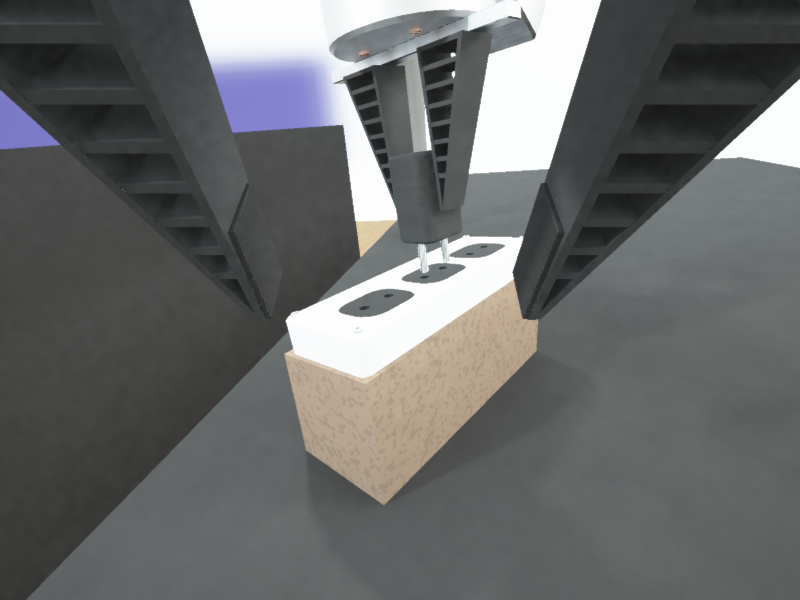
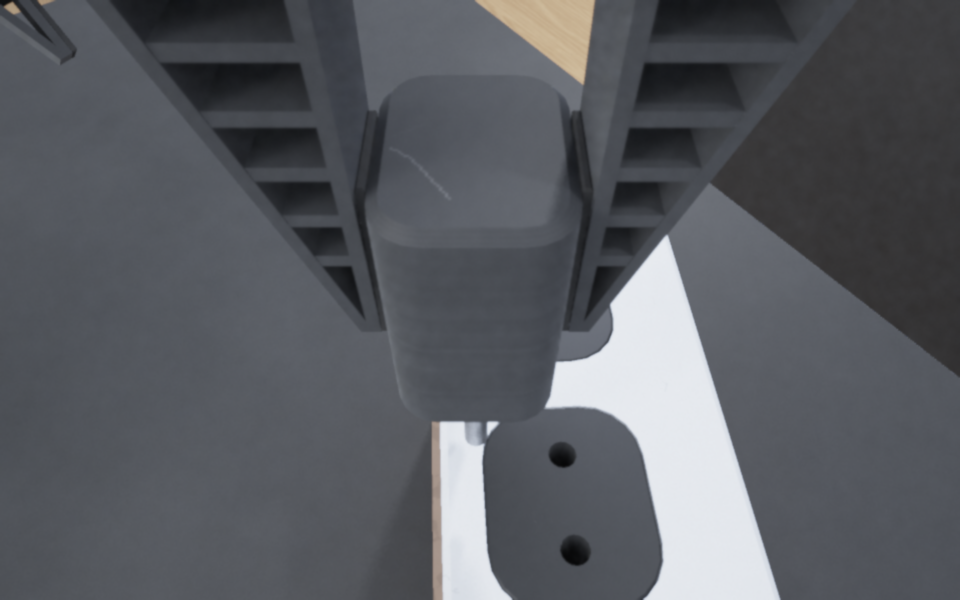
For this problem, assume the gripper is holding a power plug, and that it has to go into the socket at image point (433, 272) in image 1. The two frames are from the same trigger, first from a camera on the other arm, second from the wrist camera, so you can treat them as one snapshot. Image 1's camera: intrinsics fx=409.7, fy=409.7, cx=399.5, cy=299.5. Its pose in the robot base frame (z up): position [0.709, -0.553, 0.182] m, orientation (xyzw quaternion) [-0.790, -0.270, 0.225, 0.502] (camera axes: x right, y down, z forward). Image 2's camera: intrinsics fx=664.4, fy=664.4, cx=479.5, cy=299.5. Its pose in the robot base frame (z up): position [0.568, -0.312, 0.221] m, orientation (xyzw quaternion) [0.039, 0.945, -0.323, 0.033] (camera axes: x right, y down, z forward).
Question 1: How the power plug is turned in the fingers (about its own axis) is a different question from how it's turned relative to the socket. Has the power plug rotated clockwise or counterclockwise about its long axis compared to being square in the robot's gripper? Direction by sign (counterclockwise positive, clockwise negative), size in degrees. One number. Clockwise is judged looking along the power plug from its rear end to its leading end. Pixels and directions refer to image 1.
0
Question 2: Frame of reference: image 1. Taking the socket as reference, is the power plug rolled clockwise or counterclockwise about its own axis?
Clockwise
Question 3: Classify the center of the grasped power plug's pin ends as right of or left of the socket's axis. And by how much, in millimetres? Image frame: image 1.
1.7 mm right
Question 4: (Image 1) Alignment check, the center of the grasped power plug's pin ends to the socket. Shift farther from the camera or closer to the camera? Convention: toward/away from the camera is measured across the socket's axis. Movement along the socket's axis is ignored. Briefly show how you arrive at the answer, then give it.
Image 1: leading end at (435, 266), socket at (433, 272)
Image 2: leading end at (476, 392), socket at (568, 500)
Let g be the gap along the axis, d the offset away from image 1's camera, and s the offset to the right in image 1
s ≈ 1.7 mm
In image 1 it looks 3.2 mm out along the axis: 0.96 g + 0.29 d = 3.2
In image 2 it looks -22.8 mm across the axis (right is positive): 0.88 d - 0.48 s = -22.8
Solving: g = 10.9 mm, d = -25.0 mm
Answer: Farther
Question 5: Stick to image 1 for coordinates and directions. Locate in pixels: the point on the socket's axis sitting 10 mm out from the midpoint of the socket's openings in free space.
(431, 257)
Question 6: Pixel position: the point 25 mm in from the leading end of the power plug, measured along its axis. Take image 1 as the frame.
(430, 222)
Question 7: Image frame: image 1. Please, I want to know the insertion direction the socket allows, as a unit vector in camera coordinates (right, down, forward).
[0.15, 0.93, 0.34]
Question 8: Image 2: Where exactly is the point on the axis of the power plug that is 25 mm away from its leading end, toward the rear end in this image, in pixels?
(475, 317)
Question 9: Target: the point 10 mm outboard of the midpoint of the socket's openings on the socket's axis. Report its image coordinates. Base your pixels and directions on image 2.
(574, 479)
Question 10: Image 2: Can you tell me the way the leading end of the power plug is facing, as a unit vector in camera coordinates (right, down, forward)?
[0.00, 0.61, 0.79]
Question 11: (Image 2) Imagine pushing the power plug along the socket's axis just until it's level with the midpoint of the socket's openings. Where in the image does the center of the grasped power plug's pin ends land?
(476, 418)
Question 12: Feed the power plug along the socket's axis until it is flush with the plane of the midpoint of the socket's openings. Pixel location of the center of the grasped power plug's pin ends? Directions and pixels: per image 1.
(438, 284)
